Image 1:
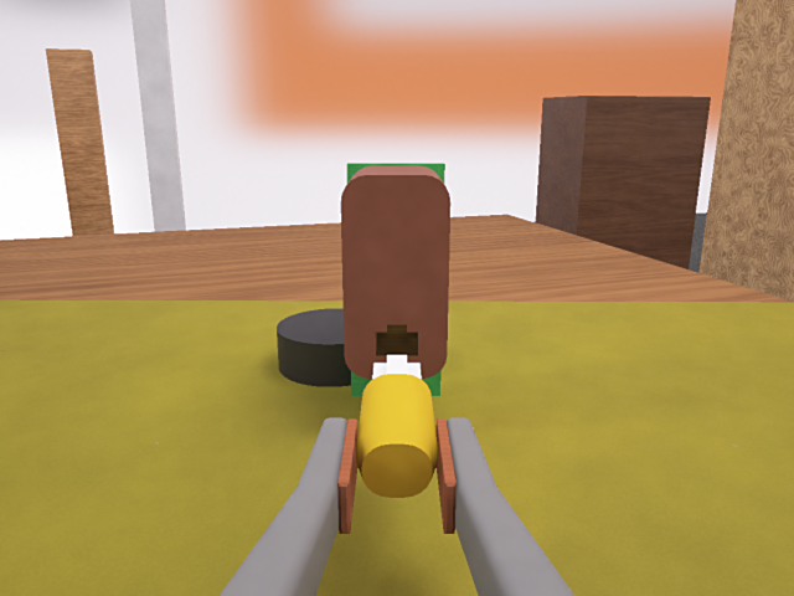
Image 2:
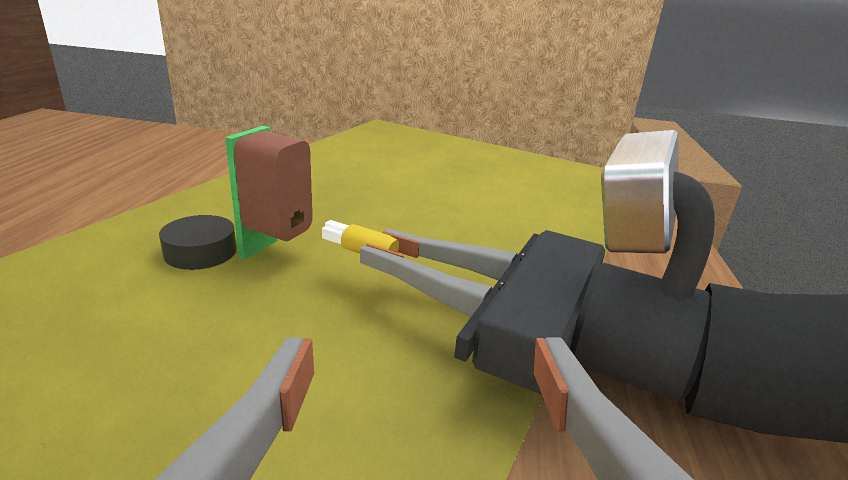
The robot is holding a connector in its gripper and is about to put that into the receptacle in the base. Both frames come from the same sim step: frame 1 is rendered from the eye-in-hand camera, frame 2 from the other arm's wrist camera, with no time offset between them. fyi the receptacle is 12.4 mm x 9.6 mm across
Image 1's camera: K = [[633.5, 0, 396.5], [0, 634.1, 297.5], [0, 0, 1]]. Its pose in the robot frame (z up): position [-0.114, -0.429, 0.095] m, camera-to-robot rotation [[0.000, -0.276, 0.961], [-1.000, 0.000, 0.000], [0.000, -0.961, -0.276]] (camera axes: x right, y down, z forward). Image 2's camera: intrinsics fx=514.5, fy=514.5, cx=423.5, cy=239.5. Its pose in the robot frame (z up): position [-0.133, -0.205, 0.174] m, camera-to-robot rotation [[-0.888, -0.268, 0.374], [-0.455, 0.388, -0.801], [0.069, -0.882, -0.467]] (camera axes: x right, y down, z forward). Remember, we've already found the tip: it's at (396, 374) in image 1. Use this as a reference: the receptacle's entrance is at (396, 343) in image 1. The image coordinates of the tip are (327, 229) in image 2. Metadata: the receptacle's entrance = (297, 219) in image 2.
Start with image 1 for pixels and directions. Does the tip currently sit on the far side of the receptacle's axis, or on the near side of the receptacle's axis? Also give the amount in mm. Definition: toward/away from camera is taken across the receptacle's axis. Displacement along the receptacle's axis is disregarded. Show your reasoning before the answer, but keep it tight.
Image 1: tip at (396, 374), receptacle at (396, 343)
Image 2: tip at (327, 229), receptacle at (297, 219)
Let g be the gap along the axis, d the offset away from image 1's camera, and s the offset to the right in image 1
s ≈ 0.0 mm
In image 1 it looks 7.9 mm out along the axis: 0.34 g + 0.94 d = 7.9
In image 2 it looks 18.5 mm out along the axis: 0.81 g + 0.31 d + 0.49 s = 18.5
Solving: g = 22.8 mm, d = 0.2 mm
Final answer: Far side, 0.2 mm
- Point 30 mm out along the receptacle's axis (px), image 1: (396, 386)
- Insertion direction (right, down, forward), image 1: [0.00, -0.28, 0.96]
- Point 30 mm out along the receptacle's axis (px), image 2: (337, 232)
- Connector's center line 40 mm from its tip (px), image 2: (384, 247)
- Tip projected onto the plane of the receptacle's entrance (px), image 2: (297, 219)
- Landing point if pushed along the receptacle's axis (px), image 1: (396, 344)
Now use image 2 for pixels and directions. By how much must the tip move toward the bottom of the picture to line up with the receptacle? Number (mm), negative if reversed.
-0.1
